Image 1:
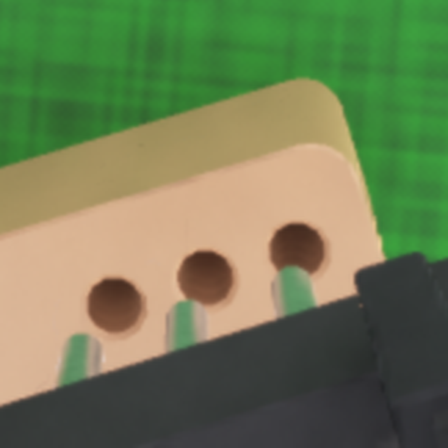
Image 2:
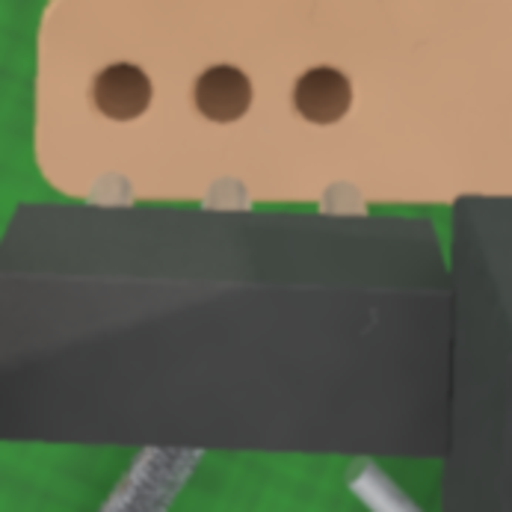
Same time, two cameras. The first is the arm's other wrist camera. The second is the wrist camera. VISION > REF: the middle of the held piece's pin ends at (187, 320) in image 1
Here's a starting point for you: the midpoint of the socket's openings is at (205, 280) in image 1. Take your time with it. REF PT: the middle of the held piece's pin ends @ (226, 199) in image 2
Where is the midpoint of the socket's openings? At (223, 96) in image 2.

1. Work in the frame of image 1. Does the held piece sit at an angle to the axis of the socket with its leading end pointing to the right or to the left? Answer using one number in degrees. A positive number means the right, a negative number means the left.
-3.7
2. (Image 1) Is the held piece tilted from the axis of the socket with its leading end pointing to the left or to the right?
Left
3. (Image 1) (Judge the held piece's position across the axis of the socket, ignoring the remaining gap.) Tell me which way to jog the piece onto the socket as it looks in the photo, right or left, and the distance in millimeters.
Right, 1.5 millimeters
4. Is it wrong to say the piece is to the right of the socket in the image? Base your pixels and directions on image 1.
Yes
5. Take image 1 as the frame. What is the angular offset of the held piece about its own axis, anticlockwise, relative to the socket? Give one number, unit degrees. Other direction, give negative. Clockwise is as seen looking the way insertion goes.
-0.3
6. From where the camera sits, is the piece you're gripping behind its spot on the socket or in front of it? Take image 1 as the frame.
In front
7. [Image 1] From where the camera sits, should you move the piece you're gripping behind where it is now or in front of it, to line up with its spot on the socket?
Behind
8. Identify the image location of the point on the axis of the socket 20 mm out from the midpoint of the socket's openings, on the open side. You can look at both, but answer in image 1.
(197, 352)
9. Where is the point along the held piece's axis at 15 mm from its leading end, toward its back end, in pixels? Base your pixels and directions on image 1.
(187, 391)
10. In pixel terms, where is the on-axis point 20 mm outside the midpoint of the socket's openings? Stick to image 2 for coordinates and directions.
(227, 164)
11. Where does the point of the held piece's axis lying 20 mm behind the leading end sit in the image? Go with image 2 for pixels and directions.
(221, 285)
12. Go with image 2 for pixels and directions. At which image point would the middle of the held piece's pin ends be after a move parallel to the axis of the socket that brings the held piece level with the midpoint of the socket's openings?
(222, 126)
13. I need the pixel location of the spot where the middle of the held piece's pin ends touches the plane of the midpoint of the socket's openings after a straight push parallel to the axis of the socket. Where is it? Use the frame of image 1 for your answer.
(196, 252)
